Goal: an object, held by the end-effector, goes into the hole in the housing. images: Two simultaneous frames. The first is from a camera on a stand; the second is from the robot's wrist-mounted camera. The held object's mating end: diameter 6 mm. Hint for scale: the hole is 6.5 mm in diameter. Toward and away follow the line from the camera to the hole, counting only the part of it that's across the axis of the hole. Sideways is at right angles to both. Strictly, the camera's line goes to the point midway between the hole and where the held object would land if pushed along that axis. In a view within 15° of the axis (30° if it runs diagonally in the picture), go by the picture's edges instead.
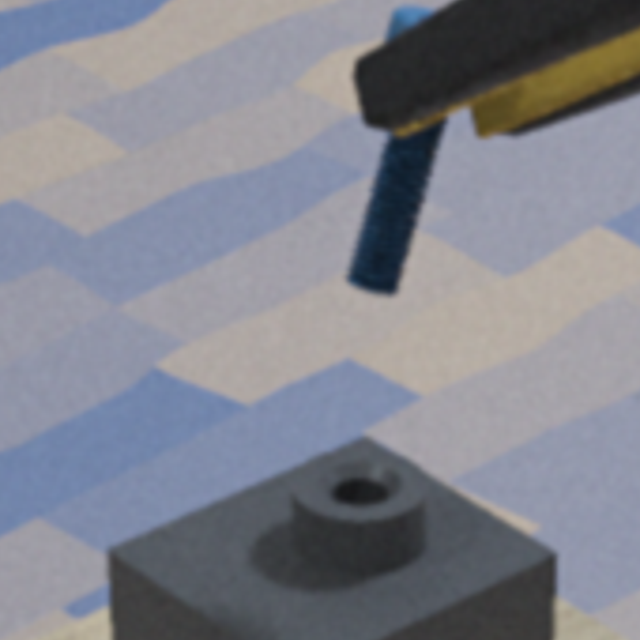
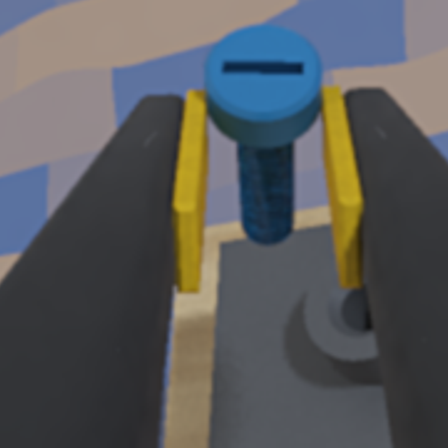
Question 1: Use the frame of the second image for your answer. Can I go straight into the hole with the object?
Not yet. Tilt the object's back end 17 deg to the left and 11 deg away from the viewer, pivoting on its tip. Shift the object 3.4 mm to the right and 2.1 mm away from the viewer. Then push it straight in.
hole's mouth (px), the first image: [359, 483]
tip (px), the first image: [371, 286]
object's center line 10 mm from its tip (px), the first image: [397, 196]
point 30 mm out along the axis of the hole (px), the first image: [361, 240]
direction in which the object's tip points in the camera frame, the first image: [-0.29, 0.89, 0.34]
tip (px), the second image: [268, 223]
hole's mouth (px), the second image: [362, 302]
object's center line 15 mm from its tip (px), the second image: [265, 147]
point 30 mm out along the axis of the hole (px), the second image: [272, 176]
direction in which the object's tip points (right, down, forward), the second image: [0.00, 0.63, 0.78]
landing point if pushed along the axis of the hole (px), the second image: [349, 331]
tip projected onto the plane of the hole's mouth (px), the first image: [369, 502]
